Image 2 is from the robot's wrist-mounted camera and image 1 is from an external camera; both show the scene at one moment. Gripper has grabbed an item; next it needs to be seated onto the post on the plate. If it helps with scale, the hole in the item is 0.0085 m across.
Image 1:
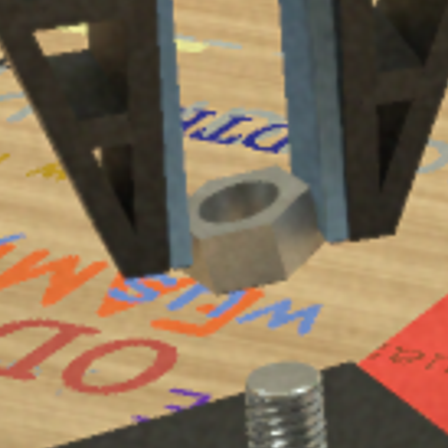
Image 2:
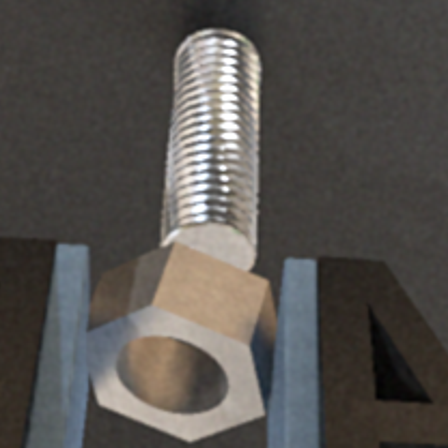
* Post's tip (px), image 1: [283, 377]
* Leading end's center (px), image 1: [255, 259]
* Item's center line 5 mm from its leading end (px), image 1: [243, 217]
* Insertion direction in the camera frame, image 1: [0.02, 0.96, 0.30]
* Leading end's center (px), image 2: [194, 309]
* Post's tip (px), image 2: [207, 256]
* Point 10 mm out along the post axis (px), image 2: [202, 348]
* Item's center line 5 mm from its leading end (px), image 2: [177, 357]
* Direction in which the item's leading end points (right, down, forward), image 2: [0.19, -0.67, 0.72]
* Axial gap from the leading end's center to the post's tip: 11 mm
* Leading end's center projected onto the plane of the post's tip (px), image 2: [200, 208]
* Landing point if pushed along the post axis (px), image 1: [262, 356]
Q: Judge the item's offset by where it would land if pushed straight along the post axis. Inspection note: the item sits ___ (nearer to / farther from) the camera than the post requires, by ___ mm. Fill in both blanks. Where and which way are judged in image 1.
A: Farther from, 5 mm
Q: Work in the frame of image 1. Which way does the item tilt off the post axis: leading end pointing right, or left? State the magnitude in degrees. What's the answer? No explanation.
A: 11° right
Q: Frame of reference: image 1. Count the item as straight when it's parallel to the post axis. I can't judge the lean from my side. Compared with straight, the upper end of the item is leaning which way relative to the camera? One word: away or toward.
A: toward
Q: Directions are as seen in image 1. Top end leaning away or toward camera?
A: toward
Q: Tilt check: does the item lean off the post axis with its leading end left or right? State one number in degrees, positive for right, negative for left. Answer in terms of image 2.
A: +12
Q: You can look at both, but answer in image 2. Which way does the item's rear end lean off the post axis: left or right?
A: Left
